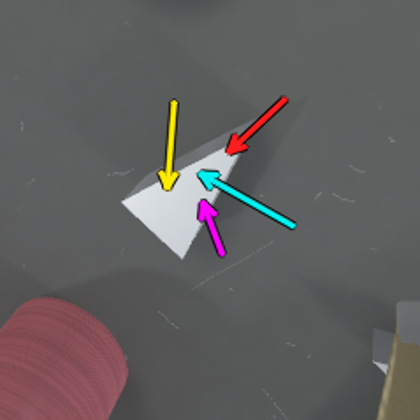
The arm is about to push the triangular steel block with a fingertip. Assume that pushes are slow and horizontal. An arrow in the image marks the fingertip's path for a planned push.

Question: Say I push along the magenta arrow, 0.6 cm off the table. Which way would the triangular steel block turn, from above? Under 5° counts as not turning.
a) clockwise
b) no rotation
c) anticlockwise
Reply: a
